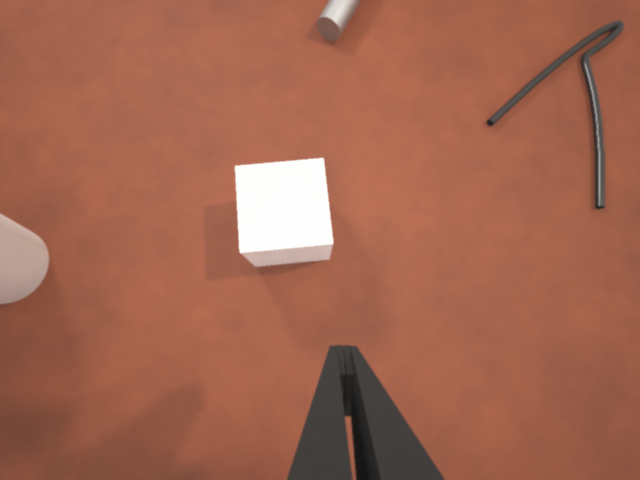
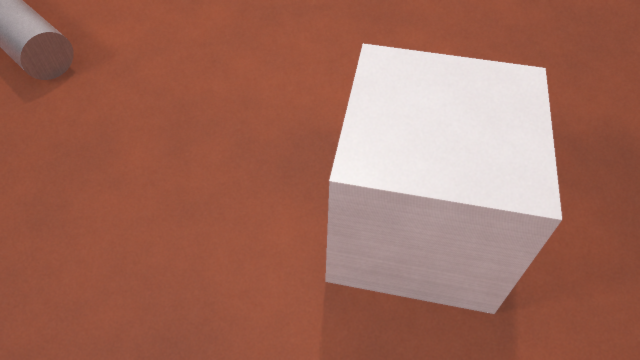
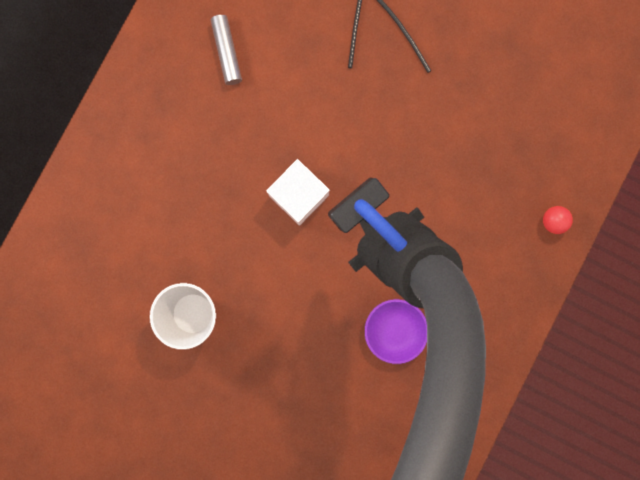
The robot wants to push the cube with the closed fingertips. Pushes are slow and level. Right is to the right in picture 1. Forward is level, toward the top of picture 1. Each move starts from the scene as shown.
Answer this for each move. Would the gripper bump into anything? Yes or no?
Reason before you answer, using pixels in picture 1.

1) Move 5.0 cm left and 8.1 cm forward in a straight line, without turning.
Path of the gripper's tip: (342, 364) to (220, 159)
Height above the table: 15.1 cm to 15.1 cm
Nothing is in the way.
Answer: No

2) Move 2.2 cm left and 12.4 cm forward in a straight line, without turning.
Path of the gripper's tip: (342, 364) to (288, 70)
Height above the table: 15.1 cm to 15.1 cm
Nothing is in the way.
Answer: No
